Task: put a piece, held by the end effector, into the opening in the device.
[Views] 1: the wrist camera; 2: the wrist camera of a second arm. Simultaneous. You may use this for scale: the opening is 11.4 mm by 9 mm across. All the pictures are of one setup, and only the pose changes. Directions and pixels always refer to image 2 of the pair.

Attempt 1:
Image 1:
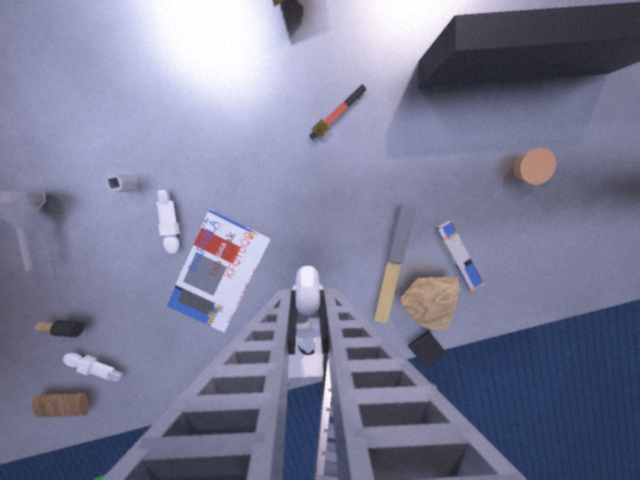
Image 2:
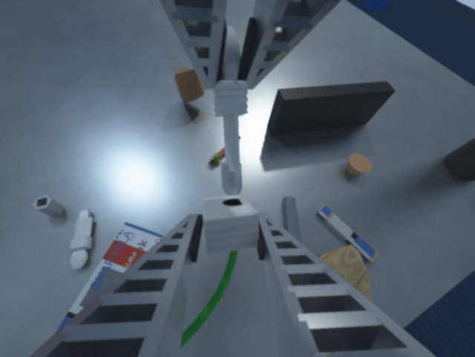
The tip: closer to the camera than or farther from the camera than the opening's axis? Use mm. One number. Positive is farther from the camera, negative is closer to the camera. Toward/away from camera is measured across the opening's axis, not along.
0.0

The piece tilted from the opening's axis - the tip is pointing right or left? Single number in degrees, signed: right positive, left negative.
0.0
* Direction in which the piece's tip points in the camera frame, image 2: [0.04, 0.98, 0.22]
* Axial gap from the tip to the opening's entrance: 4.7 mm

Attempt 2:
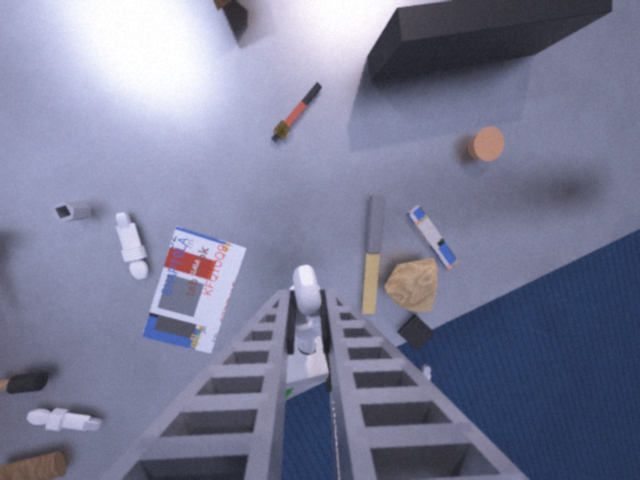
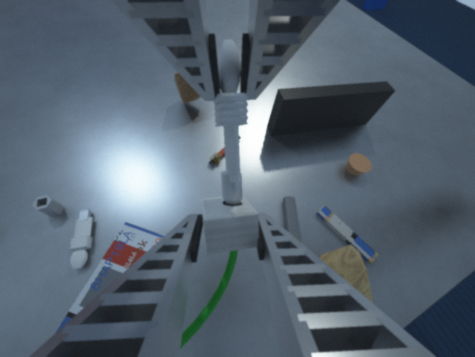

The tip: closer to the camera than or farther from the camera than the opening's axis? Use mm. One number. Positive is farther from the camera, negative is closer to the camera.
0.0

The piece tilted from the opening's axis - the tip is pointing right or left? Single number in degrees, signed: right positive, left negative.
0.0
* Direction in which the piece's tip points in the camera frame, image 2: [0.04, 0.98, 0.22]
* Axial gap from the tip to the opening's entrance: 0.1 mm

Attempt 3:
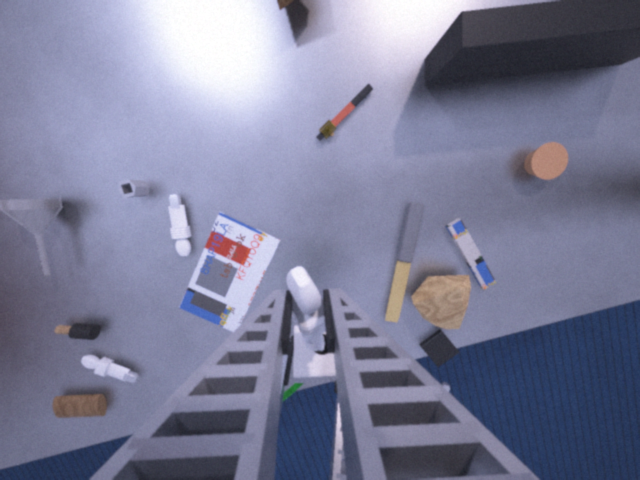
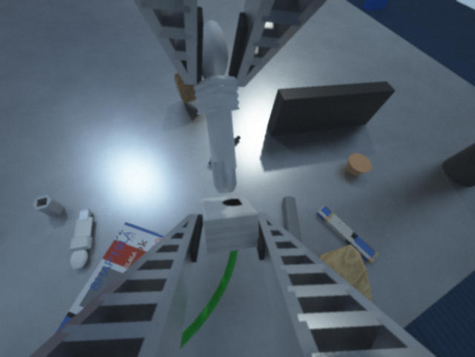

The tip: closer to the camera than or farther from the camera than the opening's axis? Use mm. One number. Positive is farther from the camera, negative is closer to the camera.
-1.0

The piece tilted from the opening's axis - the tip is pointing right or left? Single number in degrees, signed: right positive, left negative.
3.1
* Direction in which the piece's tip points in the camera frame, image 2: [0.09, 0.97, 0.23]
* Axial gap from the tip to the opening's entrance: 6.2 mm
